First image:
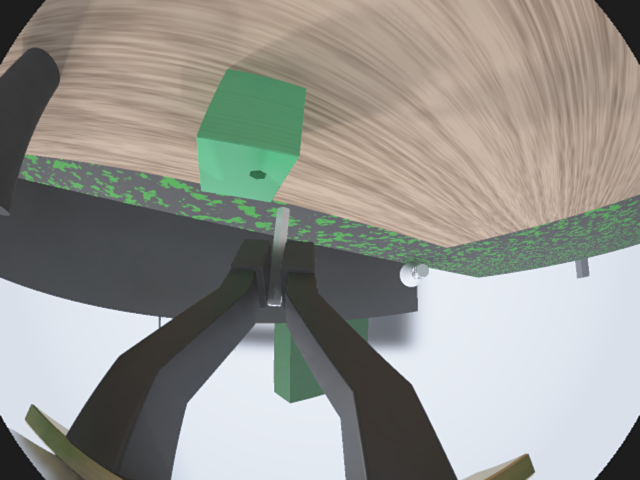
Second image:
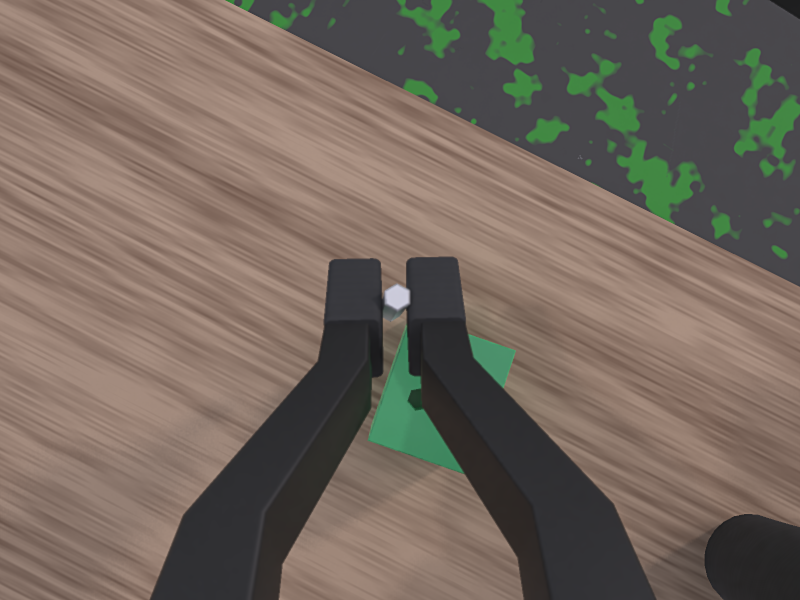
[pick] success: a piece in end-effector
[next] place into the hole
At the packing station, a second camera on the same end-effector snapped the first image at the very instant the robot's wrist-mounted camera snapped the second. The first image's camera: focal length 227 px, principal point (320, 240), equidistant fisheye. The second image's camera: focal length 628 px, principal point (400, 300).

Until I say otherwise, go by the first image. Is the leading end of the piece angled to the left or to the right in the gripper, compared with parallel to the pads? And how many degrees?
Right, 3°

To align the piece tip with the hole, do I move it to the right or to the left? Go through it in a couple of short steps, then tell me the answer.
Leading end at (283, 209), hole at (257, 174)
Gap along the axis ≈ 2.2 mm
Pushed straight in, it lands at (284, 204)
Its miss has a component of 29.3 px to the right
Scale that way ≈ 2.74 px/mm
Offset = 29.3 / 2.74 = 10.7 mm
Answer: Left

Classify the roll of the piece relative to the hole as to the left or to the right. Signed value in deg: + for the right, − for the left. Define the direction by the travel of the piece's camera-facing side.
-20

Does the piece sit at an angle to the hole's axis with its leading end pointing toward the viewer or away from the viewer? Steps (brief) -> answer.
If it were straight, the piece would be seen about 68° from end-on
It's seen about 70° from end-on
Its rear end leans 70 - 68 = 2° away from the viewer, so its leading end points toward the viewer
Answer: Toward

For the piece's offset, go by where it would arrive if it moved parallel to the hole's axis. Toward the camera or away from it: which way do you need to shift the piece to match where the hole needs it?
Toward

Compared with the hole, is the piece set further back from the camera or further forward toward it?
Further back

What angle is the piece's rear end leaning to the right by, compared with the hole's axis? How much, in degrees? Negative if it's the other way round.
-2

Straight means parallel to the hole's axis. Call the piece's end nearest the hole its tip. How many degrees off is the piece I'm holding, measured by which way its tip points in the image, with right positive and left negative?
2°

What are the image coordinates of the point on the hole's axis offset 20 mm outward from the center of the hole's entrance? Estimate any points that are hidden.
(249, 235)

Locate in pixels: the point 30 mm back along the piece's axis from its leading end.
(276, 284)

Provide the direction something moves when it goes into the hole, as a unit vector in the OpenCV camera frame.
[0.03, -0.97, 0.26]

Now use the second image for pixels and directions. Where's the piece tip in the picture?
(390, 311)

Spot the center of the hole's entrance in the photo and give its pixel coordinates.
(419, 399)

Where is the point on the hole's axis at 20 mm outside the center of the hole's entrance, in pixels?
(422, 407)

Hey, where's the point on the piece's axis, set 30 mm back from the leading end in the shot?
(395, 300)

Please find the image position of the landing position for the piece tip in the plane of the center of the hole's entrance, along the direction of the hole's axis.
(390, 311)
